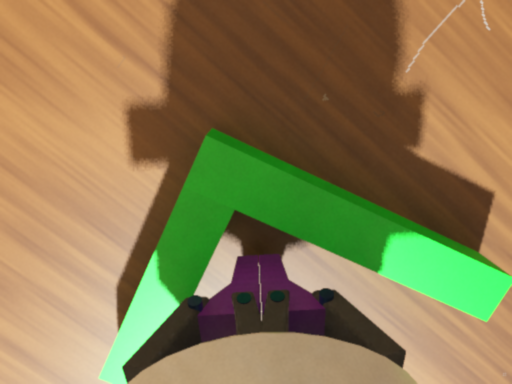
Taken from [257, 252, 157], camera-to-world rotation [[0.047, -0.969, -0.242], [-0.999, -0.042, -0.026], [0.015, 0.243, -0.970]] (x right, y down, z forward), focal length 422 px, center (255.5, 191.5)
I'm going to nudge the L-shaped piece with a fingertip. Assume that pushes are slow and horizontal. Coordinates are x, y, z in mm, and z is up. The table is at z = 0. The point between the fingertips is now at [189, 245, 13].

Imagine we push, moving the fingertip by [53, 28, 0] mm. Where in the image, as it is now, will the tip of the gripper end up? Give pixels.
[184, 130]

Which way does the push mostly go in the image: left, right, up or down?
up

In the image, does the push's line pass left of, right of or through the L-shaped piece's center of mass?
Left of it

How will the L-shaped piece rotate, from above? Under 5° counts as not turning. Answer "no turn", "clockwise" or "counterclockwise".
clockwise
